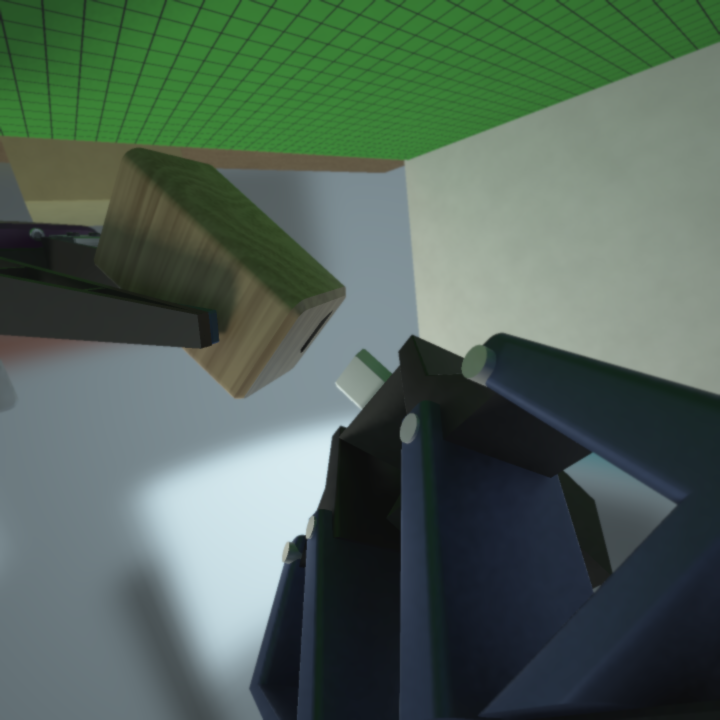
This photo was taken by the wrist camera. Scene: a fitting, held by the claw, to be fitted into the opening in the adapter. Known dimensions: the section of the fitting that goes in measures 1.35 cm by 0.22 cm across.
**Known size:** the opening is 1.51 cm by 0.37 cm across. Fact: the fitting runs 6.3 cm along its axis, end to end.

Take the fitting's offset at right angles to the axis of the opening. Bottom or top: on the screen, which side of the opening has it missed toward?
bottom

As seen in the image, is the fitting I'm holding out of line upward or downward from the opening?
downward

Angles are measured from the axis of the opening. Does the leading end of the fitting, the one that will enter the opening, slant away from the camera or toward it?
away

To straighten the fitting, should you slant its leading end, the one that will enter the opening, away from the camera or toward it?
toward

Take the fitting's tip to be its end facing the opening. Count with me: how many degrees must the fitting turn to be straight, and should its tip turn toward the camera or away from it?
6 degrees, toward the camera.
